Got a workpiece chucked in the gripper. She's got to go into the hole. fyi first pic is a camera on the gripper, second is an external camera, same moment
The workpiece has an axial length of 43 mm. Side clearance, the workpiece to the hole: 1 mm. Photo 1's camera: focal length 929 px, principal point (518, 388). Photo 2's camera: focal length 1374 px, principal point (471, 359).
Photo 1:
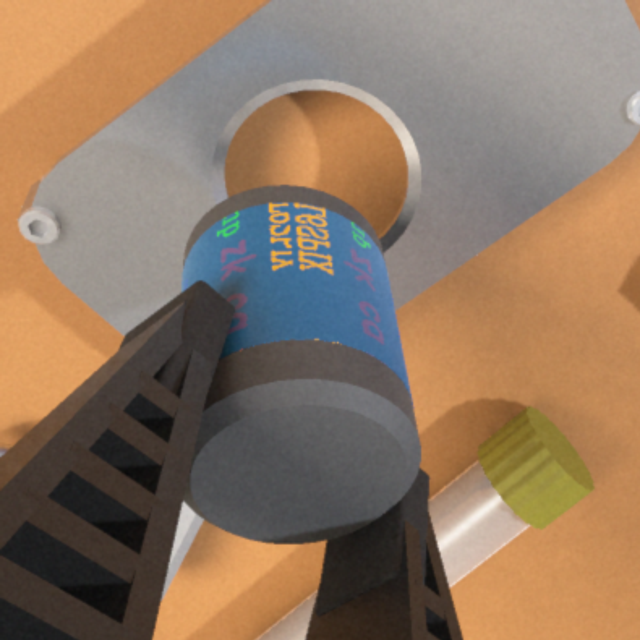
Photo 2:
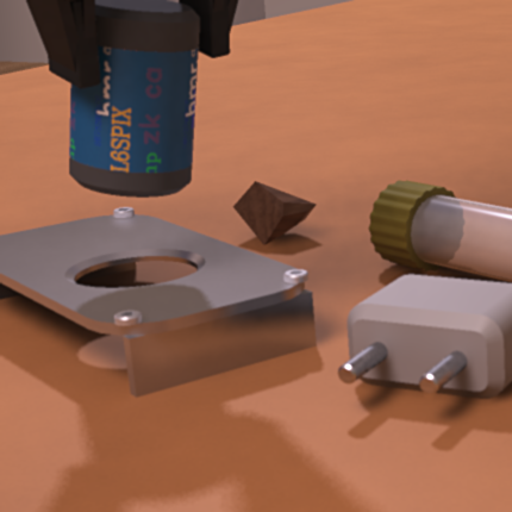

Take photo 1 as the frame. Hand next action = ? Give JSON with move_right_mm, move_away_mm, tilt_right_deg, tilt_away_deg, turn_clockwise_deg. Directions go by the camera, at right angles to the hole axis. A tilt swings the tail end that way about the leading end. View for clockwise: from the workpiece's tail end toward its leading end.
{"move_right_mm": 7.0, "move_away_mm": -2.0, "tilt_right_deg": 2, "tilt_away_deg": -9, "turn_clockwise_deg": 0}
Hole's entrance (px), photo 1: (319, 183)
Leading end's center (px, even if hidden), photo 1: (286, 261)
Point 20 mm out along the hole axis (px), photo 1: (330, 235)
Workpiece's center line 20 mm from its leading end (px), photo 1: (292, 350)
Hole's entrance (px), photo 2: (135, 267)
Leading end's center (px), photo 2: (130, 183)
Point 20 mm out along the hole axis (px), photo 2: (126, 189)
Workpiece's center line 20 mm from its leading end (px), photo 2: (133, 101)
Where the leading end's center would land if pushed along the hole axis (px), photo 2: (141, 274)
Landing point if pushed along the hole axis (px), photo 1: (279, 198)
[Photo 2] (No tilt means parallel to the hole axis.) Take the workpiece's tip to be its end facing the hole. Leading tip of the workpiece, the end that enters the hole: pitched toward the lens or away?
Away
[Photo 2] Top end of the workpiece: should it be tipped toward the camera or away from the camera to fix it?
away
